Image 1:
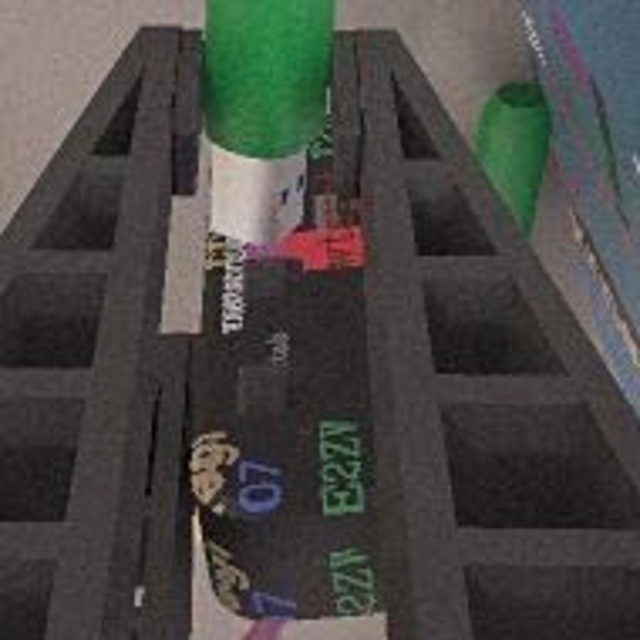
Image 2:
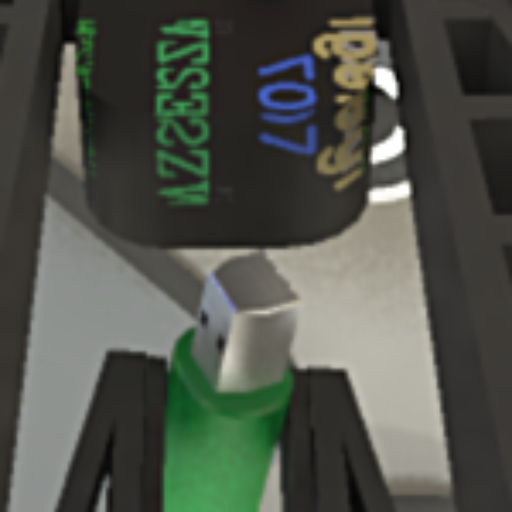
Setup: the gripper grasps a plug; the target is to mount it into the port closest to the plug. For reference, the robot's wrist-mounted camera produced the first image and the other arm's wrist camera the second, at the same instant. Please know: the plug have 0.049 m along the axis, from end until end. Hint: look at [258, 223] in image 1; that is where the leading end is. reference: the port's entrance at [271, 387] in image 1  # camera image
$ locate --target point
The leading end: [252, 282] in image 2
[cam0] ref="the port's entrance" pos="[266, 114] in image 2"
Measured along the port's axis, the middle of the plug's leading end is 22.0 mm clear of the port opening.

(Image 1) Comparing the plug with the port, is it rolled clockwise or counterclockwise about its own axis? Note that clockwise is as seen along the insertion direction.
clockwise

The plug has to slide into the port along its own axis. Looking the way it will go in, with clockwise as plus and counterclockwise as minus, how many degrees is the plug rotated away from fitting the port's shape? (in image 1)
+28.8°

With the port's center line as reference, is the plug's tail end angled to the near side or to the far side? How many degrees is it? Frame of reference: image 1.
near side, 1.5°

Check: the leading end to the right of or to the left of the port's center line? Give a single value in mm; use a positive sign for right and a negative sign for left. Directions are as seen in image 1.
1.3

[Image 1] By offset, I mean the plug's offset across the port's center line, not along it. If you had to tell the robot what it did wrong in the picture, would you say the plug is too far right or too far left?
I'd say it's too far right.

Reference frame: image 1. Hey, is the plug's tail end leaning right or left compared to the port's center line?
right

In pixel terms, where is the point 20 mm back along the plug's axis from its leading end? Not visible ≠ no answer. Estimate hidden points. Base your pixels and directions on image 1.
[268, 58]

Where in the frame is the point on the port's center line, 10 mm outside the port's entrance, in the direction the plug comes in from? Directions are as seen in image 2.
[266, 193]

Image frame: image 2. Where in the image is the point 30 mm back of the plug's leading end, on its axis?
[206, 475]

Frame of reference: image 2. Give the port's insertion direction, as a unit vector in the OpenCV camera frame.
[-0.02, -0.83, -0.55]

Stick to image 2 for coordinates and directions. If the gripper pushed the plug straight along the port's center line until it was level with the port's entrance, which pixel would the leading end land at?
[252, 114]

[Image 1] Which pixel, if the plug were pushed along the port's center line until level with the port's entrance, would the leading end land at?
[283, 386]

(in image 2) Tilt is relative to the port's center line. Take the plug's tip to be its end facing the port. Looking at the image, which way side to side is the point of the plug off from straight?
Right

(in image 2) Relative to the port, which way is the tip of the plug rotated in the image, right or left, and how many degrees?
Right, 9.8 degrees
